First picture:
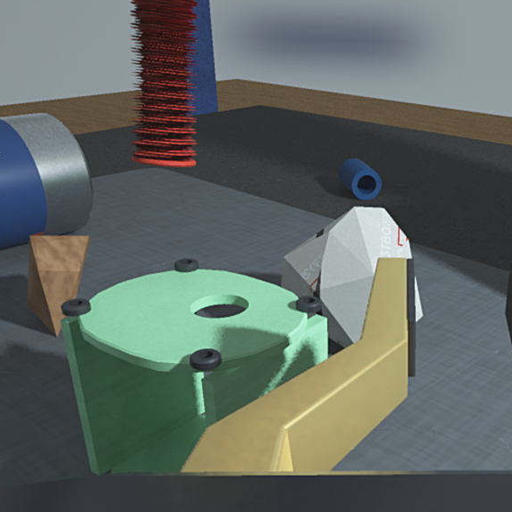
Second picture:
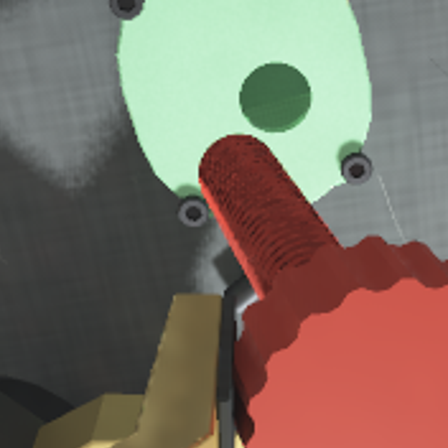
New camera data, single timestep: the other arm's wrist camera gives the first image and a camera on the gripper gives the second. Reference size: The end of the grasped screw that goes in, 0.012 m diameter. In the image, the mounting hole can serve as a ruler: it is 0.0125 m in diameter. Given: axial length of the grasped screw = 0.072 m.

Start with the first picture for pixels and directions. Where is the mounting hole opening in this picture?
(219, 305)
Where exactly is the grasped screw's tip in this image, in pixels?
(164, 163)
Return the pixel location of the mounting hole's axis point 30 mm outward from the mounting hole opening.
(207, 171)
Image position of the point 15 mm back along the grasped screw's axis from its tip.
(164, 81)
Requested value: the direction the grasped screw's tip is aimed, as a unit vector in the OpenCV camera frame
[-0.11, 0.95, 0.29]
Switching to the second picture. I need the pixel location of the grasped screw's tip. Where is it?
(235, 171)
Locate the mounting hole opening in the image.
(275, 98)
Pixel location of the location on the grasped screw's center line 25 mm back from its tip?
(276, 234)
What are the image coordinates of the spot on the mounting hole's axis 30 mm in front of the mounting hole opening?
(291, 168)
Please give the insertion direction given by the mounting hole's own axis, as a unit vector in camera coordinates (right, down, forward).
[-0.09, -0.56, 0.82]
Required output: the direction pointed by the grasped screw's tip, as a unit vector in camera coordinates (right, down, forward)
[-0.25, -0.49, 0.84]
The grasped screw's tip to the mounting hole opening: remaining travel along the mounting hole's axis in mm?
33 mm
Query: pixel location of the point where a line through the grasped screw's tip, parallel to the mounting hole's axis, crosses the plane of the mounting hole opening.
(226, 94)
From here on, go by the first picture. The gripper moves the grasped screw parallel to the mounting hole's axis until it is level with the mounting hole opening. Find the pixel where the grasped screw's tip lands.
(182, 315)
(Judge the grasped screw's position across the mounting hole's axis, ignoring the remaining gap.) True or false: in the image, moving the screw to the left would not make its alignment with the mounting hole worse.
False
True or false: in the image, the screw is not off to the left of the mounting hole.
False
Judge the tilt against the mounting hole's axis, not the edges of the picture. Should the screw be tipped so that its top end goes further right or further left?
left
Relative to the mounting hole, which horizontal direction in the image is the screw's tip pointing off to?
Left
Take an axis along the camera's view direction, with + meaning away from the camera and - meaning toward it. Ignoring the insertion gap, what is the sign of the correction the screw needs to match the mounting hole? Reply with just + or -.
+
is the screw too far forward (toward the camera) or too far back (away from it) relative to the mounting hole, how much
too far forward, 3 mm
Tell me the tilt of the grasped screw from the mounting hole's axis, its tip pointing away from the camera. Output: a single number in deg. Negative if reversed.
-8
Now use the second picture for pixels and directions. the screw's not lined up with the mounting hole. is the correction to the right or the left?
to the right
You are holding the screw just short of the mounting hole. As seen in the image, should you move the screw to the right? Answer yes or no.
Yes
